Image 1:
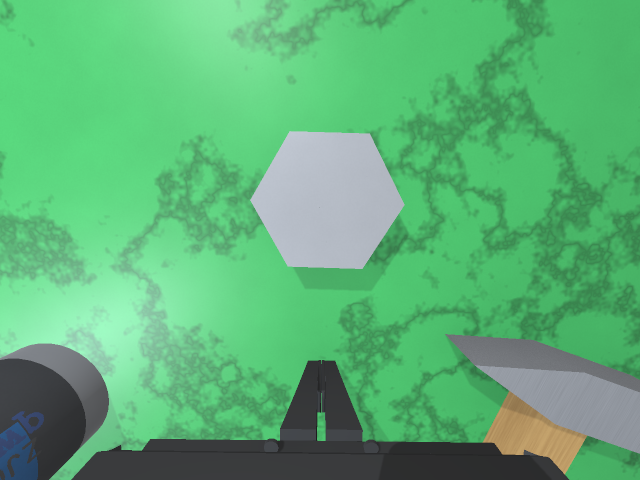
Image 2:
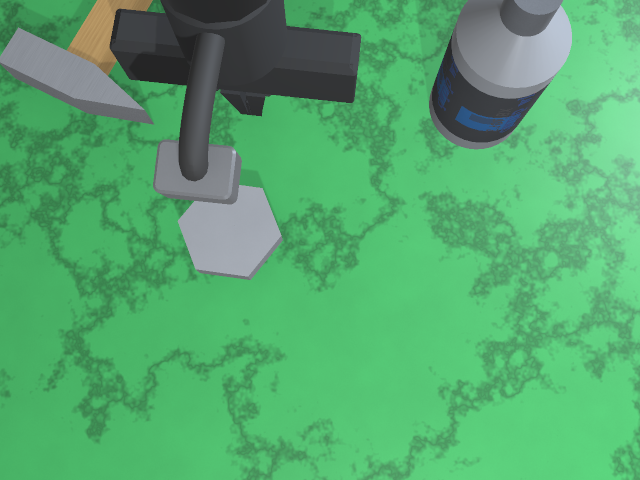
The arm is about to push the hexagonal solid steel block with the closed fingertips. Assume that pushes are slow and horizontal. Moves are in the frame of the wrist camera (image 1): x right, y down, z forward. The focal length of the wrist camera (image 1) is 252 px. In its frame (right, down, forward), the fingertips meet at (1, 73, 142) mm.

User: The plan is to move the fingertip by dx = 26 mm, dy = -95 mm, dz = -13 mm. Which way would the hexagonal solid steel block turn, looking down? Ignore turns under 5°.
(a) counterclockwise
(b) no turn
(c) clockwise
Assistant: a
